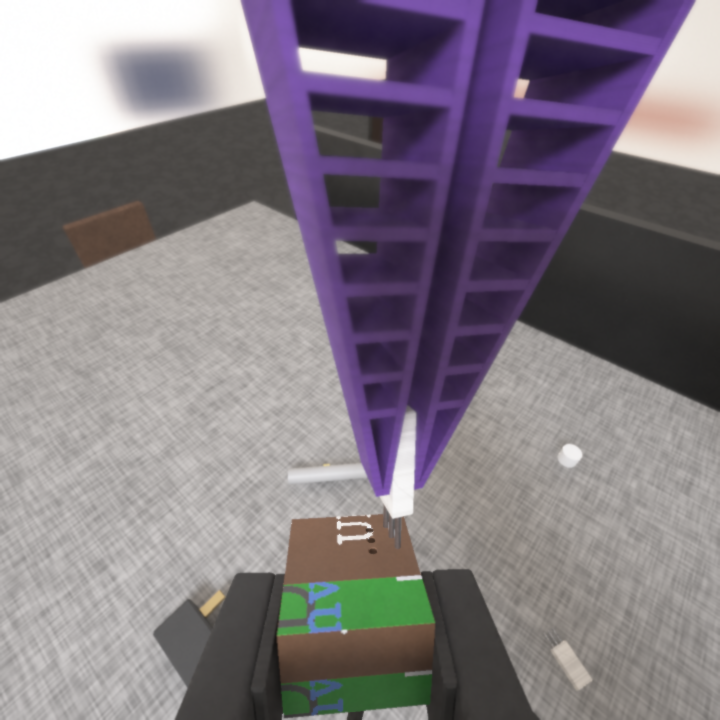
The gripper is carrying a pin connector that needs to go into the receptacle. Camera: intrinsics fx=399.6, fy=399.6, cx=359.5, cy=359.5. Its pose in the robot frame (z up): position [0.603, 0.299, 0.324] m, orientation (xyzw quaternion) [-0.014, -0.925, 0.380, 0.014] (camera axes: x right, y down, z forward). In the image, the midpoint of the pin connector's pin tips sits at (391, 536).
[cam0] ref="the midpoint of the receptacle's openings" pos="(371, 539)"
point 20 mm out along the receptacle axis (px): (371, 463)
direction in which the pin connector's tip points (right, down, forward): [0.01, 0.96, 0.27]
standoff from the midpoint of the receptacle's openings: 2.9 mm
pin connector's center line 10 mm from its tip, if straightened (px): (392, 497)
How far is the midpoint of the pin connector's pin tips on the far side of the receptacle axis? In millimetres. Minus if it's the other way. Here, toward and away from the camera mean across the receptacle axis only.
-2.1
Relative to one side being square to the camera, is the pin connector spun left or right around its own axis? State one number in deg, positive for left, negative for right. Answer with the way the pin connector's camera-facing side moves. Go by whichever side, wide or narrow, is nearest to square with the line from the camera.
-23
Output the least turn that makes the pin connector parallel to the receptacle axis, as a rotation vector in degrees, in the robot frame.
[0, 0, 0]
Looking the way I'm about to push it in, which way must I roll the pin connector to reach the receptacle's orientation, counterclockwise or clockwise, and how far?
Clockwise, 13°.
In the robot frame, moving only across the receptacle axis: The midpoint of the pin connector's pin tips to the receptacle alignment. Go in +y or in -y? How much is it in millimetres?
2.3 mm -y
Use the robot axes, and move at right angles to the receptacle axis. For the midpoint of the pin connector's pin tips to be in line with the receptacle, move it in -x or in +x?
+x
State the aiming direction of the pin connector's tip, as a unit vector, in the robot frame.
[0.00, 0.49, -0.87]
